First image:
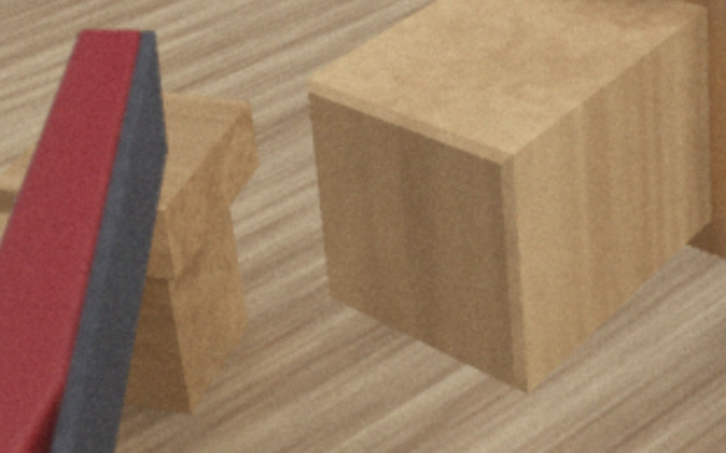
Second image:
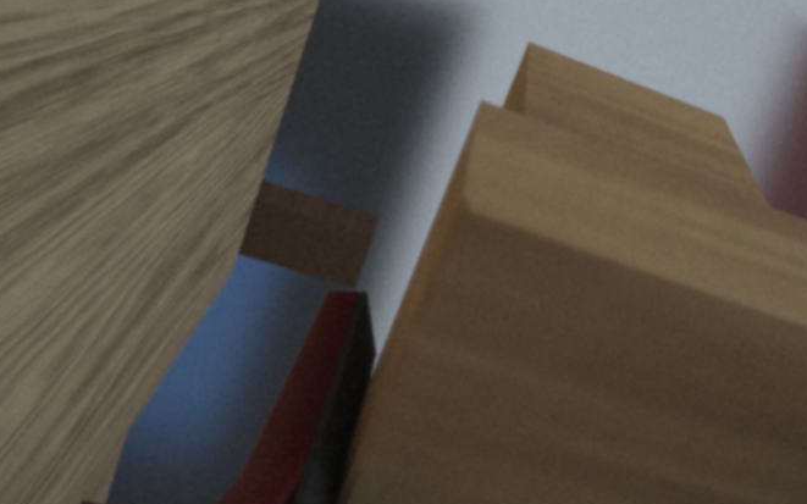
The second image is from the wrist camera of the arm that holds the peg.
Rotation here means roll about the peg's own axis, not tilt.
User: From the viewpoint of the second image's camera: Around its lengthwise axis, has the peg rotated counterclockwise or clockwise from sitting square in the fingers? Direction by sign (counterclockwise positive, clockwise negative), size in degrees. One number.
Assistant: -22.2
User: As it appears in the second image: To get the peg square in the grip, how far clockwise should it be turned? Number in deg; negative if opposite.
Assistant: -22.2
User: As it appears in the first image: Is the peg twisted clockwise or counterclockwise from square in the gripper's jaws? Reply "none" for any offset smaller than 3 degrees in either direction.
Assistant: counterclockwise
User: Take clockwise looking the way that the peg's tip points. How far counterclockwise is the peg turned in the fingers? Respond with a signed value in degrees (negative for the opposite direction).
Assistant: -22.2
